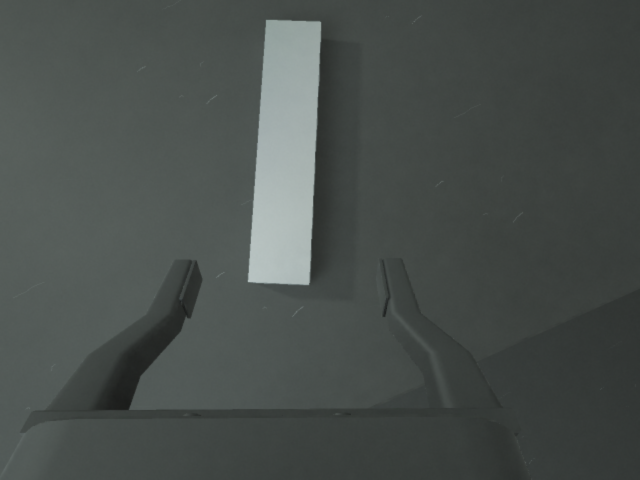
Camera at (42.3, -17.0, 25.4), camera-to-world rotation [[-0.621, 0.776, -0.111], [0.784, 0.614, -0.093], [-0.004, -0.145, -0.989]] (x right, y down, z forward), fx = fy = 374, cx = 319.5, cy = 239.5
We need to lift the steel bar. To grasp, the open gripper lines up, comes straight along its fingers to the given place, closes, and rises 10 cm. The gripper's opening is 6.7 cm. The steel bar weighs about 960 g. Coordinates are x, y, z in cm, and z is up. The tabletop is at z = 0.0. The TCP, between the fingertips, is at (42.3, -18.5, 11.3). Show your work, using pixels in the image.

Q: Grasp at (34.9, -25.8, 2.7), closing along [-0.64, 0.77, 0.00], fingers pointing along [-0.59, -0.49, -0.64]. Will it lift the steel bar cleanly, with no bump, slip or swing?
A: Open fingertips: (232, 119) and (336, 117)
Their height above the table: 2.7 cm
Way in: clear.
Between the pads: nothing. They close 0.7 cm to the side of it.
Answer: No.
